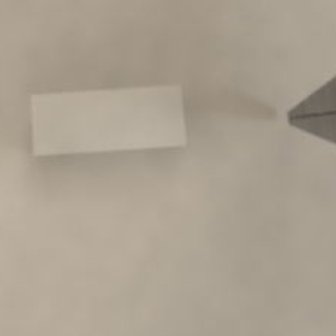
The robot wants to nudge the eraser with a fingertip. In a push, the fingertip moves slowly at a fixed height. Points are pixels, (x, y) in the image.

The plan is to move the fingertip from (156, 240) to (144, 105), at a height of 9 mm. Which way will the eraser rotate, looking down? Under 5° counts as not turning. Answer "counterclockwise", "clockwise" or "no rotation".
counterclockwise
